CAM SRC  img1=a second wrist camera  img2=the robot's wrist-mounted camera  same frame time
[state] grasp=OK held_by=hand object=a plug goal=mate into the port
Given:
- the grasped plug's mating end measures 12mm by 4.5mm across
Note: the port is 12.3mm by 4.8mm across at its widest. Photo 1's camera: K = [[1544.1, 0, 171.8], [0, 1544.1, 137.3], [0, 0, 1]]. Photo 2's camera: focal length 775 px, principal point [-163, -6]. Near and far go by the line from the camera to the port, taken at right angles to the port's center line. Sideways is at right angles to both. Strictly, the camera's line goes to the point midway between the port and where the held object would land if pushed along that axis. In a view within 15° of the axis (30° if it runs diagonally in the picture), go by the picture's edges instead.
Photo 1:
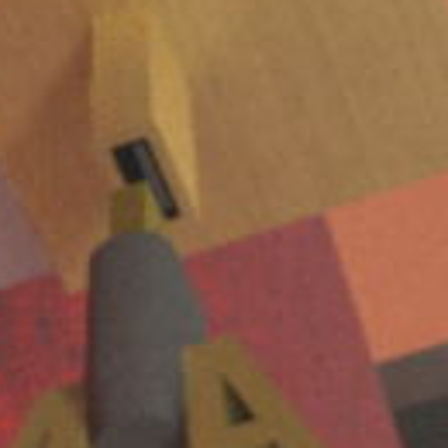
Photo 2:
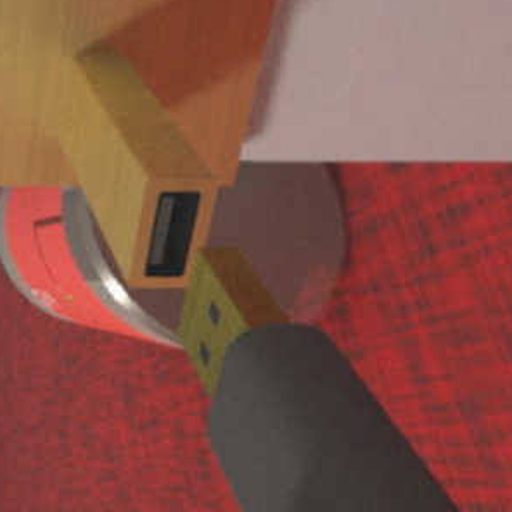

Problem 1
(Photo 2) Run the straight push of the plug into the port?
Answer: Yes. It's lined up and straight, so guide it straight in.

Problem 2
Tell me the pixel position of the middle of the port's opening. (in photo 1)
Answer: [146, 183]

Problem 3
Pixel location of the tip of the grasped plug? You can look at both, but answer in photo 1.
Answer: [146, 226]

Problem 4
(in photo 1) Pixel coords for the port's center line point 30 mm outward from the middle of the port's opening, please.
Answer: [151, 344]

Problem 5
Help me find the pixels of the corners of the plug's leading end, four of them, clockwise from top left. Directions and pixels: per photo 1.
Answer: [108, 191], [145, 179], [183, 260], [146, 272]

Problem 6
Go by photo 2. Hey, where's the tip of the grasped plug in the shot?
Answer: [206, 291]

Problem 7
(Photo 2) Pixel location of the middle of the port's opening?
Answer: [171, 235]

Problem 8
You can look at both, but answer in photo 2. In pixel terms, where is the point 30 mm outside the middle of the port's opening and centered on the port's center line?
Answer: [319, 483]

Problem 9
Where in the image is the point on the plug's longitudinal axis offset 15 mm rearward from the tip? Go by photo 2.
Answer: [282, 416]

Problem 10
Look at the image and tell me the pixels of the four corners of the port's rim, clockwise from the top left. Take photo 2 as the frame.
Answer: [159, 191], [202, 191], [183, 277], [143, 277]

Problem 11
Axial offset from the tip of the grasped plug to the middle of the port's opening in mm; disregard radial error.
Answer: 8.9 mm

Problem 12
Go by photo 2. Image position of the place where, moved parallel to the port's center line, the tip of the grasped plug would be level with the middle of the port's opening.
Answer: [173, 235]

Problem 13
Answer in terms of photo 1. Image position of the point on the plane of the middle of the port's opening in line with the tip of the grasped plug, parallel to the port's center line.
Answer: [144, 183]
